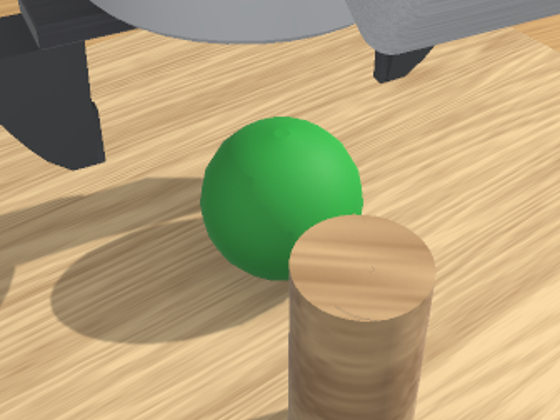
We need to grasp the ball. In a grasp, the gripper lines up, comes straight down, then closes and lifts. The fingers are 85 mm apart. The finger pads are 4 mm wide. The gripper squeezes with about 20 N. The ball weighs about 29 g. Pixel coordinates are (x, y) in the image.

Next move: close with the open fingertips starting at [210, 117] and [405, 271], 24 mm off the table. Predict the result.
It's held firmly, and lifts cleanly.
